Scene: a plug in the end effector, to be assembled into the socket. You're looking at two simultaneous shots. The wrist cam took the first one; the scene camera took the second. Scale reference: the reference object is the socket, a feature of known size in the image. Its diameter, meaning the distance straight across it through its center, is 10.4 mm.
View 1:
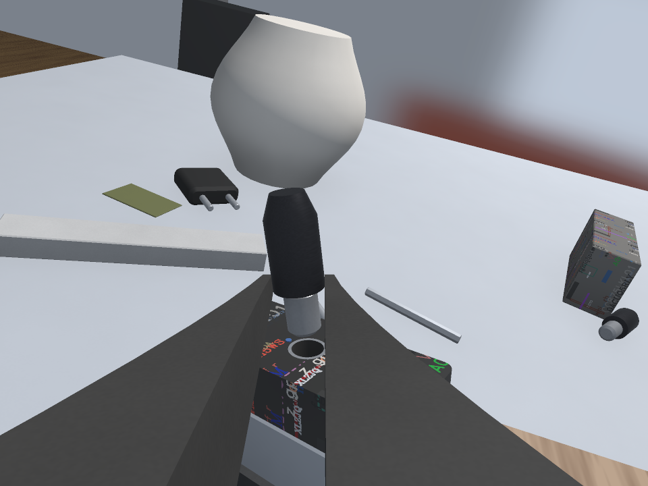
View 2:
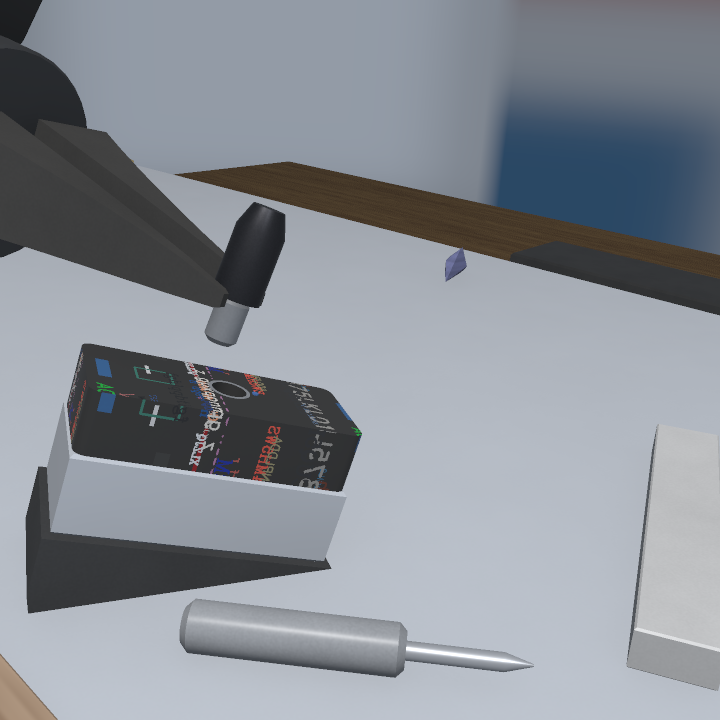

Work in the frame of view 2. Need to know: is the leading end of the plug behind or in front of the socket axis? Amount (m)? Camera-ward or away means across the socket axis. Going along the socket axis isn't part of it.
0.0055 m behind
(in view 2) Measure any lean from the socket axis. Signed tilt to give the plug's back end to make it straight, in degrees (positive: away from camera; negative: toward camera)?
-4°
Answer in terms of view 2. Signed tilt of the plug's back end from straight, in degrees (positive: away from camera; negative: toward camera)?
+4°
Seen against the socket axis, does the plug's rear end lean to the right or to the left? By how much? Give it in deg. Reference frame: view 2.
4 deg right
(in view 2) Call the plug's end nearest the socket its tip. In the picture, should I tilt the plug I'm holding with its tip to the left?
No
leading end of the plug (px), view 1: (305, 331)
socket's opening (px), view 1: (307, 348)
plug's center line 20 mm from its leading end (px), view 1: (296, 267)
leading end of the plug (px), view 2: (218, 342)
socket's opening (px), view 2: (229, 389)
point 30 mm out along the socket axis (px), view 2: (258, 293)
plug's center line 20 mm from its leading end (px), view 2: (242, 278)
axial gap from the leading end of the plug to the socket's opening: 0.0112 m
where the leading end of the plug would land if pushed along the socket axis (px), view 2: (208, 376)
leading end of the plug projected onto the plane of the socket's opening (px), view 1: (305, 364)
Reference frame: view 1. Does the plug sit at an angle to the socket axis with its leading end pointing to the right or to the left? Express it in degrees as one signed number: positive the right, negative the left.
+6
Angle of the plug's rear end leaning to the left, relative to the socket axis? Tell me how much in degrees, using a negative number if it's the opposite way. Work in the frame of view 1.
+6
